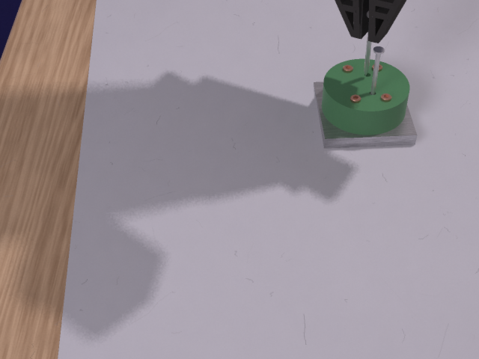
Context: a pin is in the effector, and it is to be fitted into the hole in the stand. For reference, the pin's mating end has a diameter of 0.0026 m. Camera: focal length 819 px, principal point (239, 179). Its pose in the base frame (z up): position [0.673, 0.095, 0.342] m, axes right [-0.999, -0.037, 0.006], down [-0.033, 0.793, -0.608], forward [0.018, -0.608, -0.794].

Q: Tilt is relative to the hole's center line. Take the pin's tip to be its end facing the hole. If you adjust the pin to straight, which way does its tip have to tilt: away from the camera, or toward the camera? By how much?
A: Toward the camera, 7 degrees
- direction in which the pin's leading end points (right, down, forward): [0.04, 0.64, 0.77]

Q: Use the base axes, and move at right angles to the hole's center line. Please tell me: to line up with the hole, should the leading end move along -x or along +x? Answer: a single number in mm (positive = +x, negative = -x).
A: -1.3
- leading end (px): (365, 75)
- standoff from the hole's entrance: 1.2 mm

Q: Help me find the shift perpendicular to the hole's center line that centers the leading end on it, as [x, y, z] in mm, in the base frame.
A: [-1.3, -2.4, -0.3]
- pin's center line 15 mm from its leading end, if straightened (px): (368, 53)
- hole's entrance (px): (367, 74)
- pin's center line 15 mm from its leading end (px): (367, 55)

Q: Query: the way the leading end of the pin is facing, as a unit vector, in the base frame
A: [-0.05, 0.03, -1.00]
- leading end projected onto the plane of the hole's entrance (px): (365, 77)
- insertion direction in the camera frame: [0.00, 0.72, 0.70]
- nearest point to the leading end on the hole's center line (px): (367, 73)

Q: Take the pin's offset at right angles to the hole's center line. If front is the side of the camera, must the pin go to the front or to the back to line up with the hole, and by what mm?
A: To the back, 2.6 mm.

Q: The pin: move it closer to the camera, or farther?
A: Farther
